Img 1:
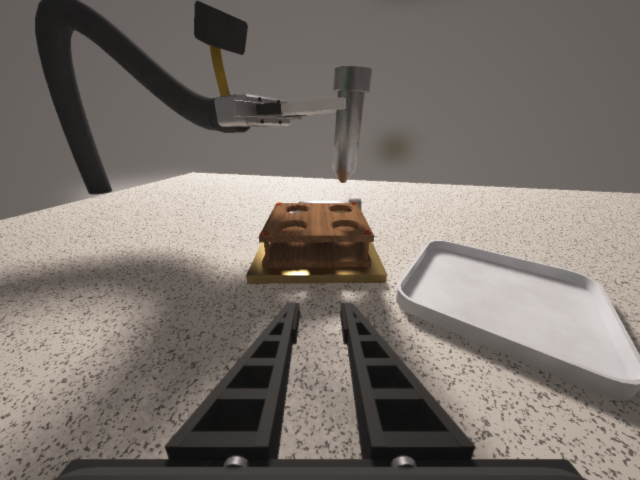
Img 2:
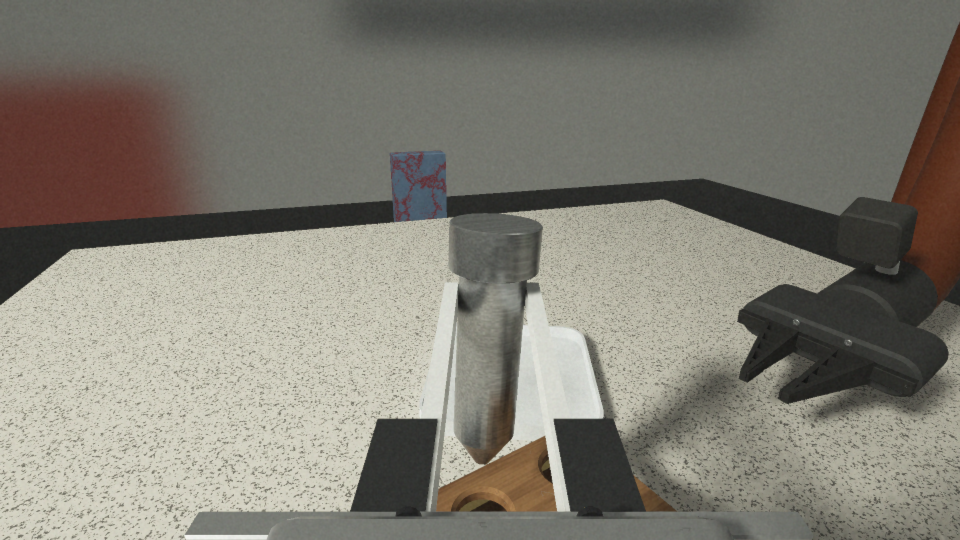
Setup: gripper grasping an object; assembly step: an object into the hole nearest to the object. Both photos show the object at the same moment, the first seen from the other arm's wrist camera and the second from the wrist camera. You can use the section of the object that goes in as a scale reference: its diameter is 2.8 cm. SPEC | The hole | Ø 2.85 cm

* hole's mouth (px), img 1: (340, 208)
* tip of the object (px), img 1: (342, 182)
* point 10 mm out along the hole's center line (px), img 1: (341, 201)
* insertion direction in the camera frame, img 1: [0.00, 0.90, 0.44]
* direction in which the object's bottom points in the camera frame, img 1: [-0.04, 0.86, 0.50]
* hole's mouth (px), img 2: (483, 512)
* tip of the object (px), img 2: (481, 459)
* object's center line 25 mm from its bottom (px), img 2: (484, 413)
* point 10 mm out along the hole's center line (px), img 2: (483, 497)
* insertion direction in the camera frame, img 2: [-0.01, 0.92, 0.39]
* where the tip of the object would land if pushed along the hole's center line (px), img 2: (481, 511)
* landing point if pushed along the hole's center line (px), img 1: (341, 208)
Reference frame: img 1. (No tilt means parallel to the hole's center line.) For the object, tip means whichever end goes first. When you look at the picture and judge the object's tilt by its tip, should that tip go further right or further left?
The tip should go further right.
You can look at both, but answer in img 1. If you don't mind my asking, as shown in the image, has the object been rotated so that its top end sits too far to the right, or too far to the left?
Its top end sits 3° too far to the right.
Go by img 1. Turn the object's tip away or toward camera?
toward
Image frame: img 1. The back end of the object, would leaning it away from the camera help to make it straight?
Yes
